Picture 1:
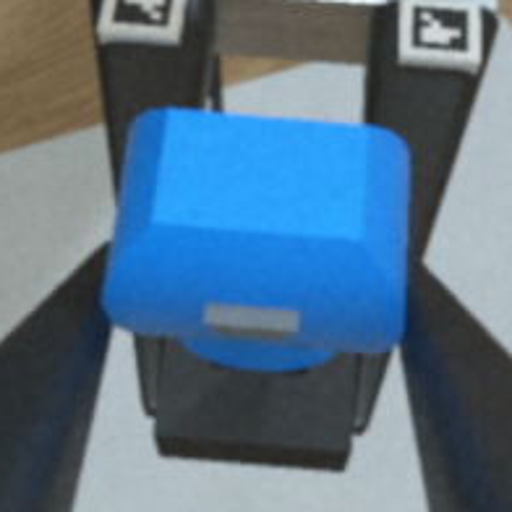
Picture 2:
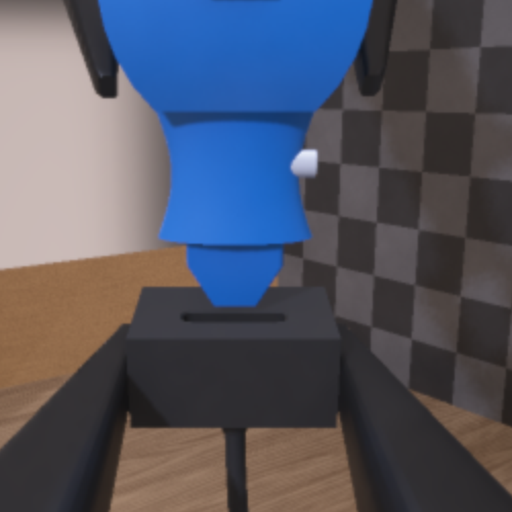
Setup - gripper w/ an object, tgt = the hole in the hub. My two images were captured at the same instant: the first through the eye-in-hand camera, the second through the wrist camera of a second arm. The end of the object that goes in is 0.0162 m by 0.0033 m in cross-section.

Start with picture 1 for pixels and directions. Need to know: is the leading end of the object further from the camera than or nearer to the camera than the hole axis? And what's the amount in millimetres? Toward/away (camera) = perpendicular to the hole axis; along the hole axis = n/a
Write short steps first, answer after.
Picture 1: tip at (257, 364), hole at (258, 357)
Picture 2: tip at (235, 304), hole at (234, 316)
Let g be the gap along the axis, d the offset away from picture 1's camera, and s the offset to the right in picture 1
s ≈ -0.2 mm
In picture 1 it looks -1.1 mm out along the axis: 0.32 g + 0.95 d = -1.1
In picture 2 it looks 2.0 mm out along the axis: 0.93 g - 0.36 d - 0.02 s = 2.0
Solving: g = 1.5 mm, d = -1.7 mm
So: Nearer, 1.7 mm
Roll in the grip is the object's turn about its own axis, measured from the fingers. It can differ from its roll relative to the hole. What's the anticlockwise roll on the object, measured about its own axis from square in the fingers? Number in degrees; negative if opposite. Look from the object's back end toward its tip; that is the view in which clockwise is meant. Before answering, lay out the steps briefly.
Across its tip, its midline runs from (236, 362) to (278, 366)
Square in the fingers, that would run from (236, 364) to (278, 364)
So it's rolled about 4° clockwise
So: -4
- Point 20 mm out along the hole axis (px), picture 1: (260, 317)
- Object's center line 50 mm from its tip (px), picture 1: (260, 242)
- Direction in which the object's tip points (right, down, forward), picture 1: [-0.03, 0.43, 0.90]
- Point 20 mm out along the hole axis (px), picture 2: (234, 200)
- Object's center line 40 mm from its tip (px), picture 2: (235, 61)
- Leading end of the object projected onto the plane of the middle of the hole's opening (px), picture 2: (235, 312)
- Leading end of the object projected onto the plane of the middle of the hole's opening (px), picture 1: (257, 367)
